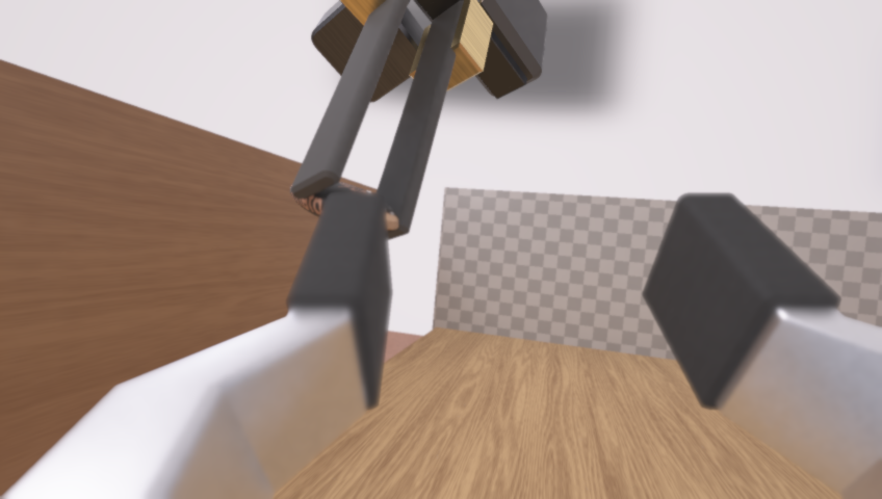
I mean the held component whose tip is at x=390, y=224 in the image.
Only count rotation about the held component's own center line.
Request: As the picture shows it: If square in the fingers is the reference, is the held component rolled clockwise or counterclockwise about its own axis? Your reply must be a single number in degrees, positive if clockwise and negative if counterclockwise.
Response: -27
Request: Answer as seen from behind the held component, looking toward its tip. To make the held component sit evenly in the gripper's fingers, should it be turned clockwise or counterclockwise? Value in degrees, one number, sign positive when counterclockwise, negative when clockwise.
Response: 27
